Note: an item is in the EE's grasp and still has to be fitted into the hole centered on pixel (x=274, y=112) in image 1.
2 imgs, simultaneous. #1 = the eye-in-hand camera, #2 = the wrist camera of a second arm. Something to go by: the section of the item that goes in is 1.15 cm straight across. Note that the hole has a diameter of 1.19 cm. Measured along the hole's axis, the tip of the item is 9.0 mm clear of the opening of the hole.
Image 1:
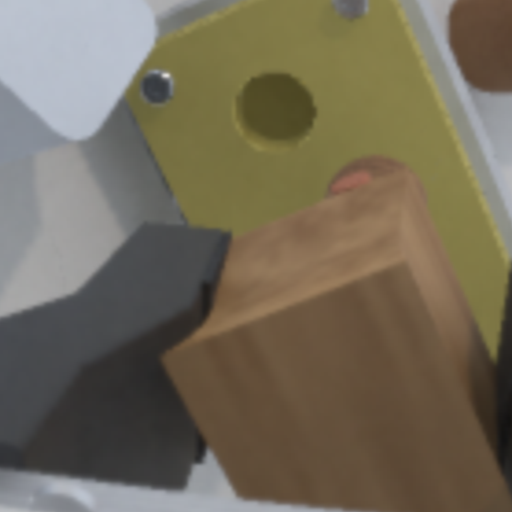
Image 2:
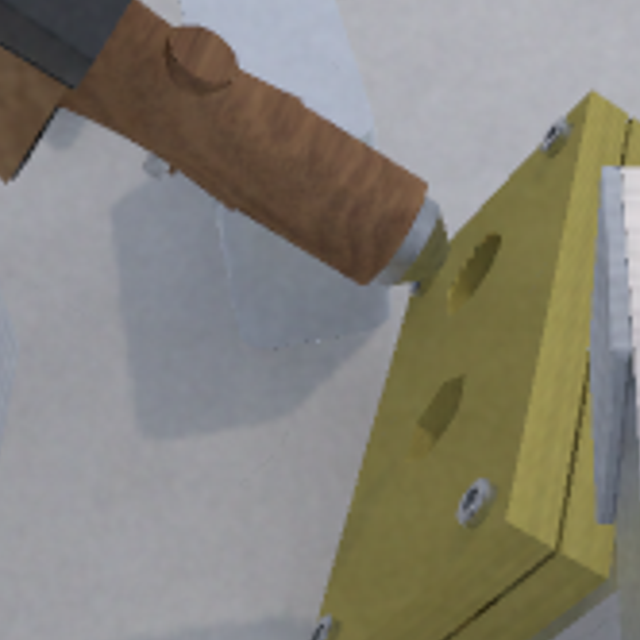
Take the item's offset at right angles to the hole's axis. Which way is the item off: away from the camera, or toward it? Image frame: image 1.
away

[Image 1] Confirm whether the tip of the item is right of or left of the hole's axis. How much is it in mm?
Right, 17.5 mm
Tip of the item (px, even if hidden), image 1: (377, 190)
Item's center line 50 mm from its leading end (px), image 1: (363, 335)
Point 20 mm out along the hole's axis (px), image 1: (257, 148)
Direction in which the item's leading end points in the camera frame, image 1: [0.09, -0.37, 0.92]
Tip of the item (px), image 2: (439, 262)
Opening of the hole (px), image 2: (472, 272)
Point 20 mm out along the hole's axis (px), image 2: (342, 191)
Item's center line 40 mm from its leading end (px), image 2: (148, 82)
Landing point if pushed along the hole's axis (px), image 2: (501, 300)
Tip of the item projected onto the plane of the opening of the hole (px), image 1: (379, 172)
